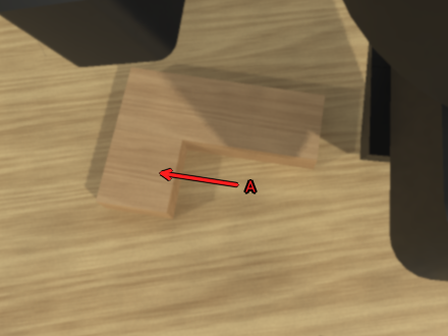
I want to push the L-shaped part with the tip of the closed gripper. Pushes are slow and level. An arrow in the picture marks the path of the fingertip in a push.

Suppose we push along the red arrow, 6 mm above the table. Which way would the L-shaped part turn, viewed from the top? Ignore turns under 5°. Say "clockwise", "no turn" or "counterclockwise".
clockwise

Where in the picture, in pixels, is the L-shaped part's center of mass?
(202, 132)

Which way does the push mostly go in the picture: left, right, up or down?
left

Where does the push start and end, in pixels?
From (236, 184) to (161, 173)
